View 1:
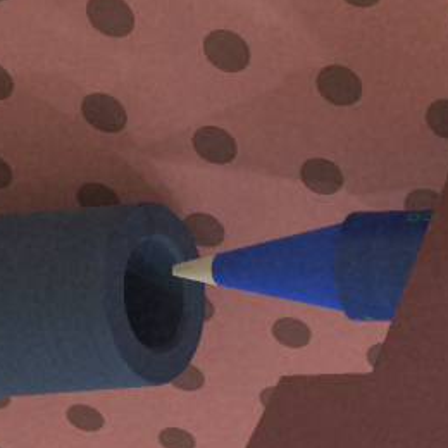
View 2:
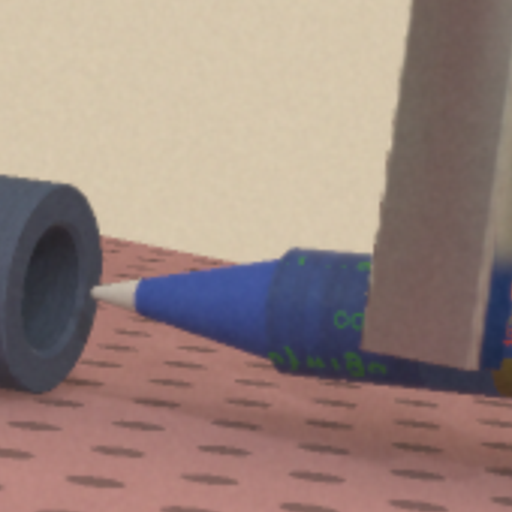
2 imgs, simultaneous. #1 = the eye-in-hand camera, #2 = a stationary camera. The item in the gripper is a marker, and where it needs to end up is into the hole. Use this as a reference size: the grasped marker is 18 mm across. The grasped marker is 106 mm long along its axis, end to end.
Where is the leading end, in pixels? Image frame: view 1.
(175,270)

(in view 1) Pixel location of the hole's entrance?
(159,293)

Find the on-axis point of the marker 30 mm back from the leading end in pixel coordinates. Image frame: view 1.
(349,266)

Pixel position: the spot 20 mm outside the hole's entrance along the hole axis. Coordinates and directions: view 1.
(274,284)

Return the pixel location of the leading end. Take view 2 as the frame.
(94,292)

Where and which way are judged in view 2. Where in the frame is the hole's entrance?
(54,289)

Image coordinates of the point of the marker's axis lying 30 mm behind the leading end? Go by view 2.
(282,310)

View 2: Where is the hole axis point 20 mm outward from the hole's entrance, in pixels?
(179,309)

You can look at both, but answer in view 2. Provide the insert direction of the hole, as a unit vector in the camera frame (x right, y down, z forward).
[-0.88, -0.12, 0.45]

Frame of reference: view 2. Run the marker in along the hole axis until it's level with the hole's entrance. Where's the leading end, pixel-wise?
(68,288)

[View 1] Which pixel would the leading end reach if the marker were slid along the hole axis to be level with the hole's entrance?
(149,272)

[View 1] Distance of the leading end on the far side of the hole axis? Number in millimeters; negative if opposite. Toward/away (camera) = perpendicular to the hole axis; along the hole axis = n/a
-2.4

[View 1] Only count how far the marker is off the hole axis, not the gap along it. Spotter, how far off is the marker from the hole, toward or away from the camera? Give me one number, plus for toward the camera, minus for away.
+2.4 mm

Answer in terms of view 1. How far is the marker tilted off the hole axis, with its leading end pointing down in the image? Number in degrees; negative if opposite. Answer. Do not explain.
-3

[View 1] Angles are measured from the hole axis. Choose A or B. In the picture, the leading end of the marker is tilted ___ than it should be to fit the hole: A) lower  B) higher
B

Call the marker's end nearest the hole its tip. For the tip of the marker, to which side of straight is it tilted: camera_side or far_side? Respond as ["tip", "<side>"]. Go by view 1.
["tip", "far_side"]

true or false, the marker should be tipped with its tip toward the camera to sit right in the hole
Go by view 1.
true
